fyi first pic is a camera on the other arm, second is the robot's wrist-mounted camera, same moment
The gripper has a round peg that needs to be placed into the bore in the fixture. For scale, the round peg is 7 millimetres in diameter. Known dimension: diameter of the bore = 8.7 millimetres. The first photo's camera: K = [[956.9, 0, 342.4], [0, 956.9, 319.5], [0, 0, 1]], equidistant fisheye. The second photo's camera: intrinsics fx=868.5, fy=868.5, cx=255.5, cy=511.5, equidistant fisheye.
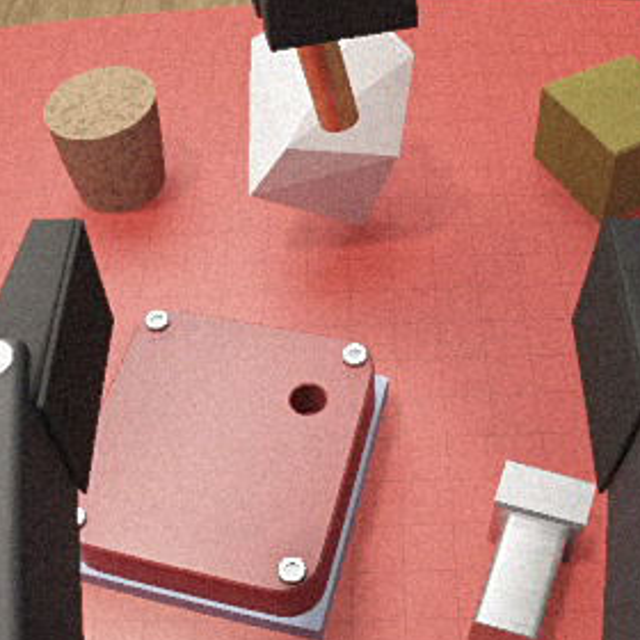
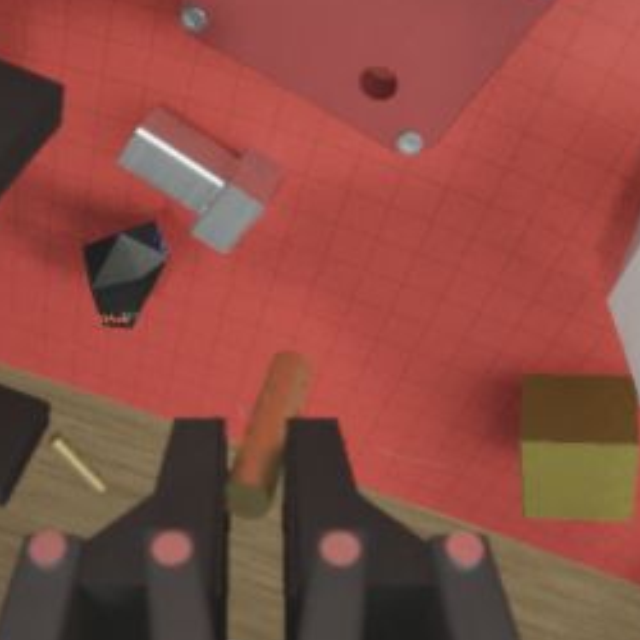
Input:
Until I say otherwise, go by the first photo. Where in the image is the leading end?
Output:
(339, 118)
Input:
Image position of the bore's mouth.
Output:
(308, 399)
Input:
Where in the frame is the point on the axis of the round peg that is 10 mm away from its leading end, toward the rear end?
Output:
(325, 74)
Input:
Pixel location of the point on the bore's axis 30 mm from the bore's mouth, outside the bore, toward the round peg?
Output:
(297, 322)
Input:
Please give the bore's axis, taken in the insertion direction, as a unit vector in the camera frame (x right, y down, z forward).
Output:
[0.05, 0.61, 0.79]
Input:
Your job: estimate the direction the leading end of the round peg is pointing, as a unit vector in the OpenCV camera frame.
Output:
[0.21, 0.59, 0.78]
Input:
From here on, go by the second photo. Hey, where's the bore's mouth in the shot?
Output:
(377, 84)
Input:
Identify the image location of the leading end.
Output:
(291, 367)
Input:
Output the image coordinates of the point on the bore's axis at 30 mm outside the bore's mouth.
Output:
(356, 145)
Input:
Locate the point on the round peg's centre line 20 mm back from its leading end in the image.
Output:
(264, 444)
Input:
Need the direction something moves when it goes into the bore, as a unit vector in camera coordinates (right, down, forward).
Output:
[0.25, -0.79, 0.57]
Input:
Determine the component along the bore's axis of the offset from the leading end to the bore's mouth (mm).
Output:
84.1
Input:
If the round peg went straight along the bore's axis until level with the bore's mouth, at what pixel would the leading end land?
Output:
(370, 127)
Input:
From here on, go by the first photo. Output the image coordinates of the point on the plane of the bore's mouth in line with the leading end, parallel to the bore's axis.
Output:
(356, 391)
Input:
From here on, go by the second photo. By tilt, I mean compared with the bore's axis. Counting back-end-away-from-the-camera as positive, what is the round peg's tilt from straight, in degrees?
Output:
-10 degrees
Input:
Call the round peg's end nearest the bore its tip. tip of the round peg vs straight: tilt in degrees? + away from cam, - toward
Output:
+10°
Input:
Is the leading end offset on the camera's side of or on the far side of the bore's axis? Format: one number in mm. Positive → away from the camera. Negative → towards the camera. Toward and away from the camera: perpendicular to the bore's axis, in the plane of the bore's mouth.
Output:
11.4
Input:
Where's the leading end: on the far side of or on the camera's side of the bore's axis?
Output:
Far side
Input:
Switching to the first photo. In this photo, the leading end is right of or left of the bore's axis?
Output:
Right
